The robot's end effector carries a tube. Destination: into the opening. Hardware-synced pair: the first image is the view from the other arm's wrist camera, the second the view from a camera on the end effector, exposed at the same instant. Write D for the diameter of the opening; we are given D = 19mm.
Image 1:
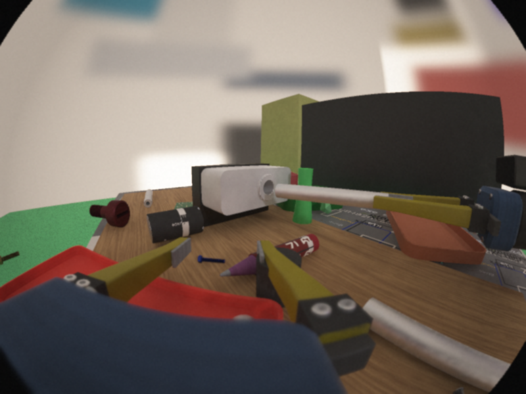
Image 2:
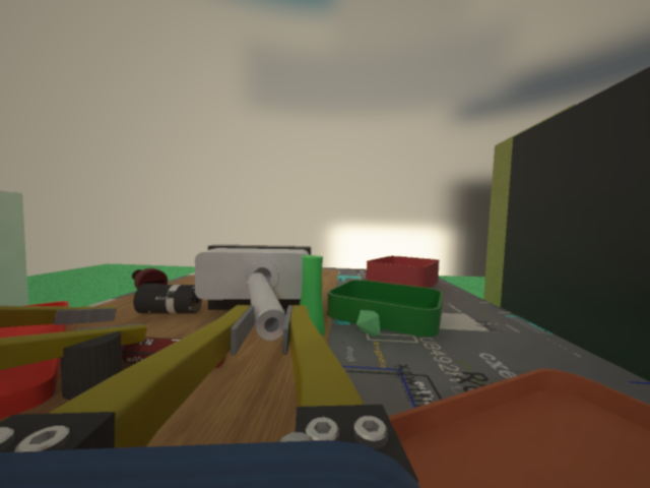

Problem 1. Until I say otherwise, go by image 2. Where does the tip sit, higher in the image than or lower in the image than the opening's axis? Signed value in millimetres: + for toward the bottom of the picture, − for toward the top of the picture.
1
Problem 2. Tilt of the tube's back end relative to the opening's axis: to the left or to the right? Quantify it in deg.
12.1° right
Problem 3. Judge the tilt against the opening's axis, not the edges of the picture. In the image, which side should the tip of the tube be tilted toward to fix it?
Right
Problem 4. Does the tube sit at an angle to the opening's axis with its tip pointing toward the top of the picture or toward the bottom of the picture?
Down
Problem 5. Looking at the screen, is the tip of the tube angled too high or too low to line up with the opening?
Too low
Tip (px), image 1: [278, 190]
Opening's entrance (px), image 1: [268, 187]
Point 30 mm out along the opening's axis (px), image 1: [287, 191]
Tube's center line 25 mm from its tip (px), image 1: [297, 192]
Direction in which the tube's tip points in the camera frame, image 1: [-0.84, -0.10, 0.54]
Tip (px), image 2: [257, 281]
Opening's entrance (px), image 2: [262, 276]
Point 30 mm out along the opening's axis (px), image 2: [257, 283]
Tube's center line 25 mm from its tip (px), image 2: [258, 286]
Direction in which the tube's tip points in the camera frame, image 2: [-0.31, -0.04, 0.95]
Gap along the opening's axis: 18 mm
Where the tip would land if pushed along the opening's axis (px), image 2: [259, 277]
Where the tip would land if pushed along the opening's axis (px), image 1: [267, 188]
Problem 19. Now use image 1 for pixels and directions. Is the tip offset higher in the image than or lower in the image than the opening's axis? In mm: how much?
2 mm lower
